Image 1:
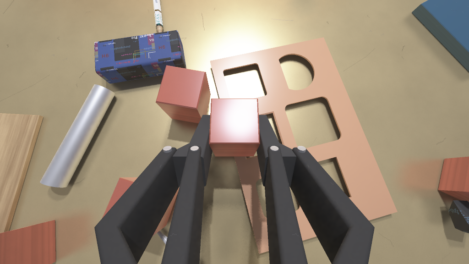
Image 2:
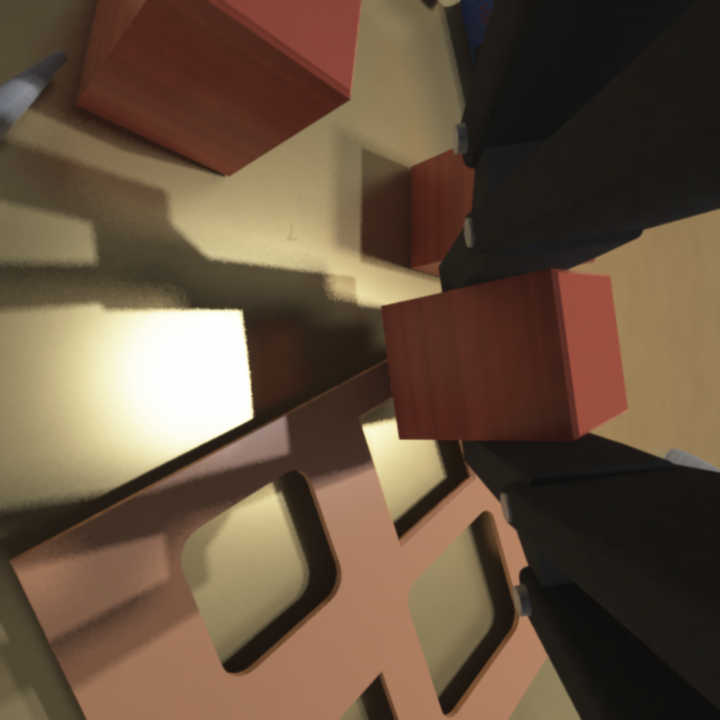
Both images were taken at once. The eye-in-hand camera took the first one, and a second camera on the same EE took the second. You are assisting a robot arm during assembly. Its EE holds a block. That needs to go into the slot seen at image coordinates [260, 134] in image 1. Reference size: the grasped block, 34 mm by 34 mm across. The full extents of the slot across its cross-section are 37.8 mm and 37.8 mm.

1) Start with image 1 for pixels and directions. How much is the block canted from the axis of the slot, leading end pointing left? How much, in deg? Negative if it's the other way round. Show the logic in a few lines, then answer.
Leading end at (234, 138)
30 mm back along its center line: (234, 127)
If it were straight, that would be at (235, 130)
The difference has a component of 1.2 px left
At about 1.3 px/mm, that's 1.2 / 1.3 = 0.9 mm
Its tail end leans asin(0.9 / 30) = 2° that way, so its leading end points right
Answer: -2
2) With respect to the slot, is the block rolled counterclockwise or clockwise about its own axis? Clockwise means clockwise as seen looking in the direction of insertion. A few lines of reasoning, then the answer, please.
Across its leading end, its midline runs from (217, 138) to (251, 138)
Matched to the slot, that would run from (217, 142) to (251, 134)
So it's rolled about 14° clockwise
Answer: Clockwise
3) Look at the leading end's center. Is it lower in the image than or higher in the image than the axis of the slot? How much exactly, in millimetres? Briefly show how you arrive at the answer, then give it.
Leading end at (234, 138), slot at (260, 134)
Gap along the axis ≈ 9.4 mm
Pushed straight in, it lands at (234, 140)
Its miss has a component of 5.8 px down in the image
Scale that way ≈ 1.0 px/mm
Offset = 5.8 / 1.0 = 5.8 mm
Answer: Lower, 5.8 mm
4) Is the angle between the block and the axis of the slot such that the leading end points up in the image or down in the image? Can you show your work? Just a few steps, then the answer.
Leading end at (234, 138)
30 mm back along its center line: (234, 127)
If it were straight, that would be at (235, 130)
The difference has a component of 3.1 px up in the image
At about 1.26 px/mm, that's 3.1 / 1.26 = 2.5 mm
Its tail end leans asin(2.5 / 30) = 5° that way, so its leading end points down in the image
Answer: Down
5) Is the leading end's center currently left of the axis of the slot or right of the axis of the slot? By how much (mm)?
Left, 25.6 mm
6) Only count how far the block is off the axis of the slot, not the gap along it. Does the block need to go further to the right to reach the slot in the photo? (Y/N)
Y
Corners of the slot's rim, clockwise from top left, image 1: (236, 121), (272, 112), (284, 148), (246, 158)
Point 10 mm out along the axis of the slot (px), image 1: (262, 132)
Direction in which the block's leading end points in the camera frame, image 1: [0.00, 0.31, 0.95]
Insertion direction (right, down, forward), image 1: [-0.03, 0.23, 0.97]
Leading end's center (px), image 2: (426, 366)
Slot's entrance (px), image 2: (423, 450)
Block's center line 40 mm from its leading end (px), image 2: (571, 350)
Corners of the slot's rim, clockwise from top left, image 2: (362, 419), (443, 369), (473, 476), (401, 542)
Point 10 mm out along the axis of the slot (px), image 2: (450, 453)
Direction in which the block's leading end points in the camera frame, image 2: [-0.73, 0.10, 0.68]
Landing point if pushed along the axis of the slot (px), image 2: (400, 367)
